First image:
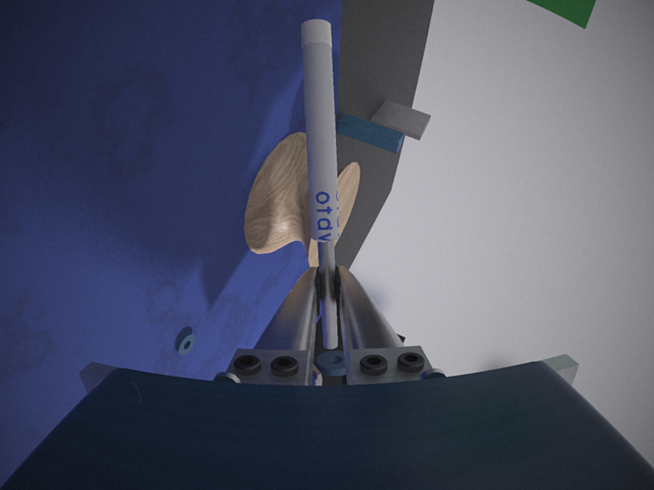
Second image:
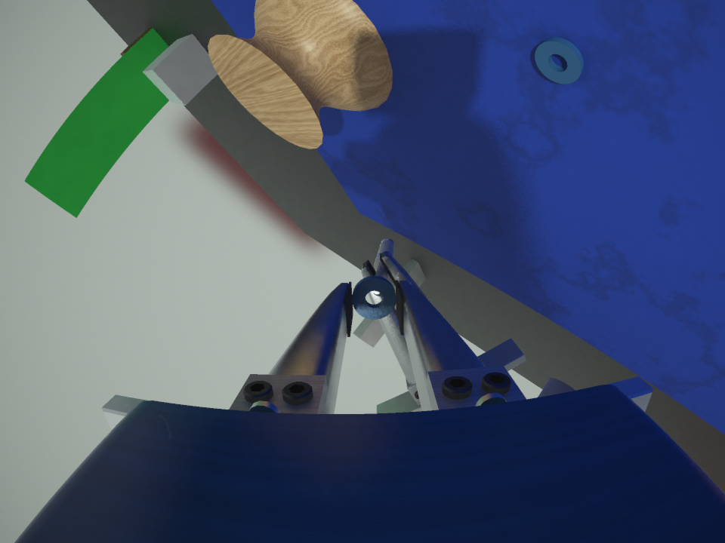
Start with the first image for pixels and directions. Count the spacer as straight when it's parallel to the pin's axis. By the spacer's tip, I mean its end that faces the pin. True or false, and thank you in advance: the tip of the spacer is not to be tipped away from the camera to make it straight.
True
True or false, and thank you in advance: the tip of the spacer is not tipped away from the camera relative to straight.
False
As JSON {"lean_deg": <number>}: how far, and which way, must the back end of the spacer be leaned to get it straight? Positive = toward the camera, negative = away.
{"lean_deg": -6}
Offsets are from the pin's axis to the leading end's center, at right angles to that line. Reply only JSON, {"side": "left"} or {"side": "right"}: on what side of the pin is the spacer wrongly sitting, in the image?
{"side": "right"}
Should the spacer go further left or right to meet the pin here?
left
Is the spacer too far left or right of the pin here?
right
